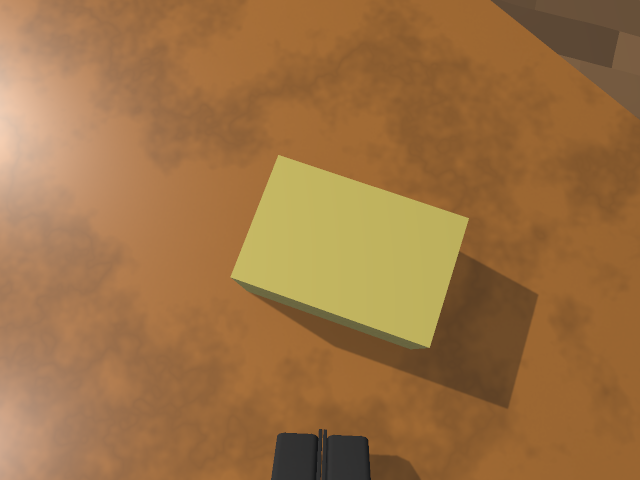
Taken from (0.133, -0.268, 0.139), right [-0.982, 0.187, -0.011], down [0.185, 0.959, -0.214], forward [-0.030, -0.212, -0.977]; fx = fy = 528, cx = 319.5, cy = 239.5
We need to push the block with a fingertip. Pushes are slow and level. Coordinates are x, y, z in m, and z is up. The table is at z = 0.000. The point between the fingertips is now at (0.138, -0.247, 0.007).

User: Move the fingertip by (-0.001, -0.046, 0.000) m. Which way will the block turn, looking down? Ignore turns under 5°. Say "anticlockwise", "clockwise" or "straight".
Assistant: clockwise
